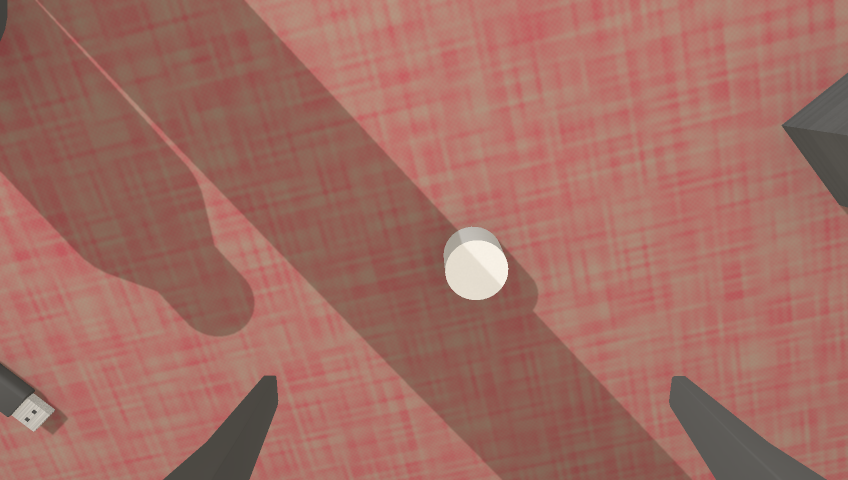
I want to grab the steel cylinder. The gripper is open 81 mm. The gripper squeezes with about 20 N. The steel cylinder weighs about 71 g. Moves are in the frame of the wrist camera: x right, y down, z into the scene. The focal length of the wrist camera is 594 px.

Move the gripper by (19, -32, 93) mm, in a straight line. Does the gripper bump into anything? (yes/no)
no

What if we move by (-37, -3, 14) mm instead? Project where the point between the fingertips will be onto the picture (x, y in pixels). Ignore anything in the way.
(306, 360)

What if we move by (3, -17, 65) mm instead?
(467, 283)
